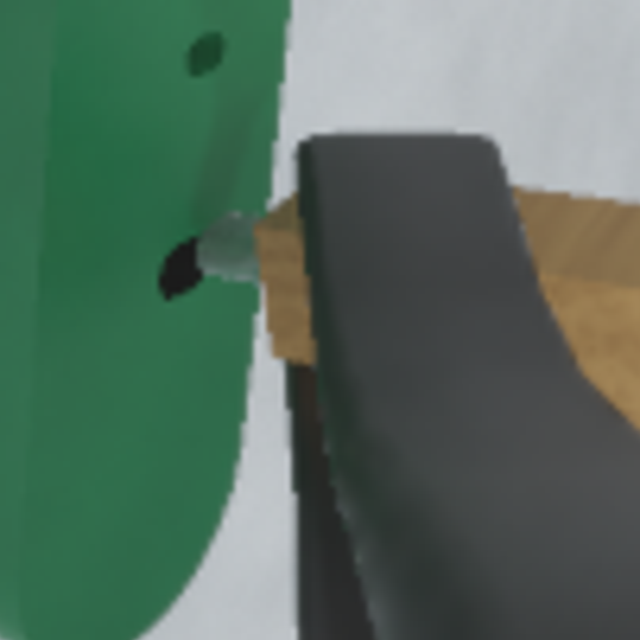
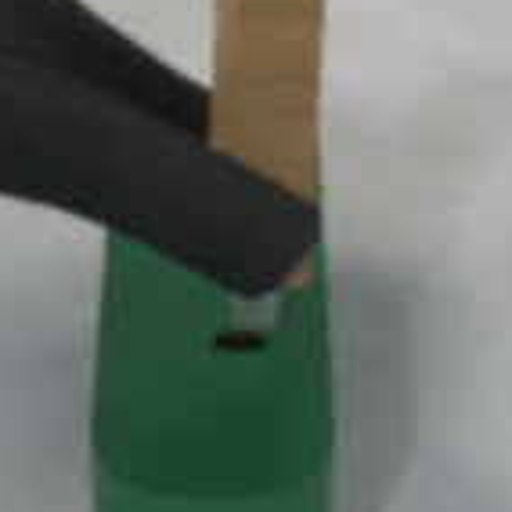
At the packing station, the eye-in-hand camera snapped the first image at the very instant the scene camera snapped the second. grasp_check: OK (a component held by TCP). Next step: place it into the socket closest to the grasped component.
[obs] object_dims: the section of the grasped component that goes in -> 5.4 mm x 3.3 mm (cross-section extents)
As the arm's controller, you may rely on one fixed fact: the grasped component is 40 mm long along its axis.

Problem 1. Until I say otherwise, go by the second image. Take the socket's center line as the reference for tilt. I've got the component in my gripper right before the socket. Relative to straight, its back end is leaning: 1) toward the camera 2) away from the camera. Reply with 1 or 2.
2
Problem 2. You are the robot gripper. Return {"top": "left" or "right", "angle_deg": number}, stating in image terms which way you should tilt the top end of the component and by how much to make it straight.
{"top": "left", "angle_deg": 2}
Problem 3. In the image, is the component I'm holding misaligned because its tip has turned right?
No
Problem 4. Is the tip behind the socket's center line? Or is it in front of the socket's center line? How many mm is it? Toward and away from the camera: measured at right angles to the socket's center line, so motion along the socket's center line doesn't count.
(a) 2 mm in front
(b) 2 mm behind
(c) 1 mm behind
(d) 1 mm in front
b
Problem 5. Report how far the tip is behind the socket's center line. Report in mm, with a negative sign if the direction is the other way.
2
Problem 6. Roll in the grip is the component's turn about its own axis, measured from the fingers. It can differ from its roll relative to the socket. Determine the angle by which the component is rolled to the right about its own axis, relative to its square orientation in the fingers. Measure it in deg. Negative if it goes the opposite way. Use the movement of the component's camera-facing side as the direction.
0
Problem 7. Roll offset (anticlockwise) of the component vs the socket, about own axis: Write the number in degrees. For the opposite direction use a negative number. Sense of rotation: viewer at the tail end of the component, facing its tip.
11
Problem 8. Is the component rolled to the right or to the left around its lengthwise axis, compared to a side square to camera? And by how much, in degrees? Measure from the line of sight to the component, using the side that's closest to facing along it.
Can't tell exactly from this view: somewhere between 1 degree right and 34 degrees right. A closer look or another angle would help.
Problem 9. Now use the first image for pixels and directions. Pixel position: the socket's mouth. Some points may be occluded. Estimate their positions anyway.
(185, 267)
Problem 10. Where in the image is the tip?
(217, 242)
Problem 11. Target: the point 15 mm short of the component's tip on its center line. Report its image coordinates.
(413, 276)
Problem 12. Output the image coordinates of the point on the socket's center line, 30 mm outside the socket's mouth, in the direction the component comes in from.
(584, 408)
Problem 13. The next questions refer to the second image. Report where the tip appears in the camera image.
(254, 324)
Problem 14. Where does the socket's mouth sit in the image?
(239, 341)
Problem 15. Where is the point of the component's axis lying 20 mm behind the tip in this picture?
(262, 155)
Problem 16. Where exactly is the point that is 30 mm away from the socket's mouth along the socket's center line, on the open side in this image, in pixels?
(241, 100)
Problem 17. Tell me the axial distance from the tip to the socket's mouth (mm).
1 mm
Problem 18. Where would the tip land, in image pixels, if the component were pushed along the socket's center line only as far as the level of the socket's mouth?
(254, 333)
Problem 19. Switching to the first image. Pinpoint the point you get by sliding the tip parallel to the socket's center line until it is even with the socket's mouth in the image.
(202, 236)
